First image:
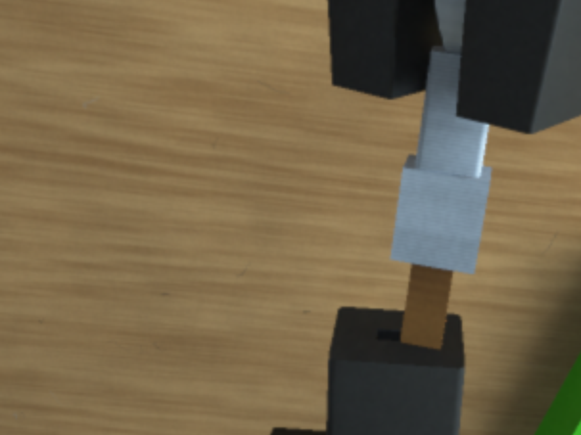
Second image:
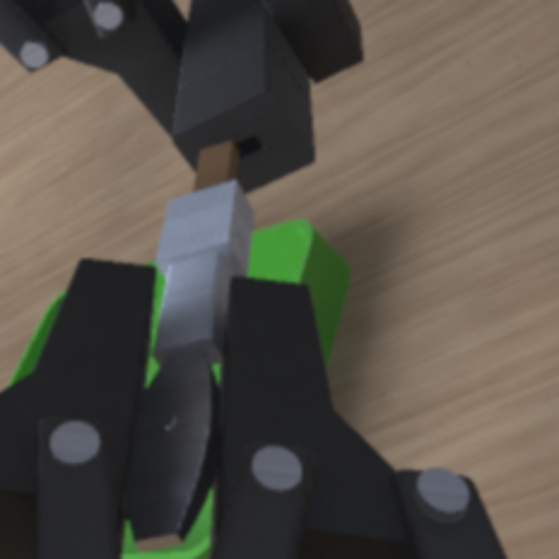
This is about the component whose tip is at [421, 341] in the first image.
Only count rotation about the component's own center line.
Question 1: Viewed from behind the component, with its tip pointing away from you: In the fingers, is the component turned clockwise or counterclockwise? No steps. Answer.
Counterclockwise
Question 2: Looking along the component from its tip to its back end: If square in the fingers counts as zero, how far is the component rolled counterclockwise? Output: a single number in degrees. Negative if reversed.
-30.6
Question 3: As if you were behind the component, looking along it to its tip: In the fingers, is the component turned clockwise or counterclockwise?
Counterclockwise
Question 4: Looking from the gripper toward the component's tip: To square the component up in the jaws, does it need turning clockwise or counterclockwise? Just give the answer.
Clockwise
